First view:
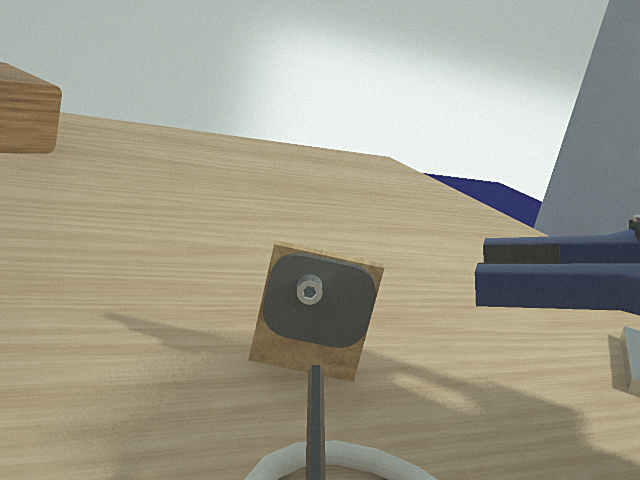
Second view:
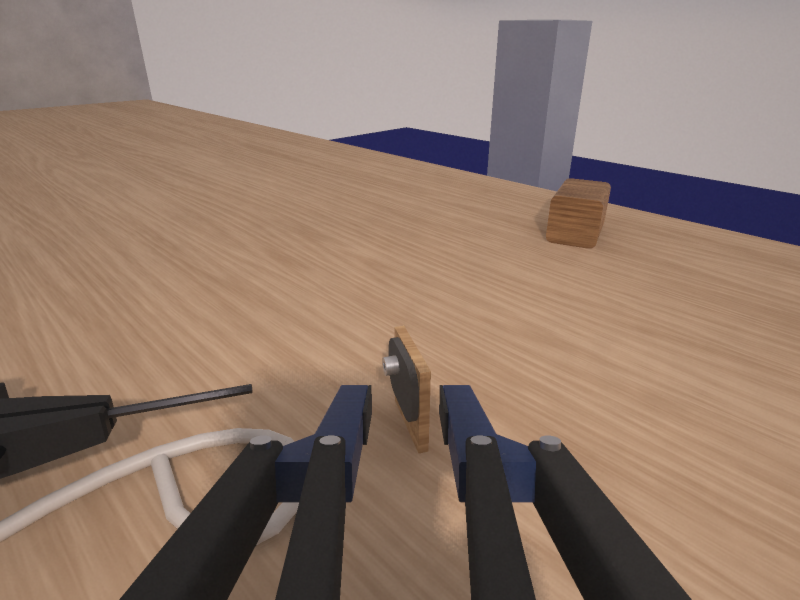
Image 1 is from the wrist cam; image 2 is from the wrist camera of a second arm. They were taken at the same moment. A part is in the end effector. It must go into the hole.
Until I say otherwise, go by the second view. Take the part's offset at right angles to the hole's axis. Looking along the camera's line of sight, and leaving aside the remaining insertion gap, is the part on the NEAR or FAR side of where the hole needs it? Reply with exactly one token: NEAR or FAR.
NEAR
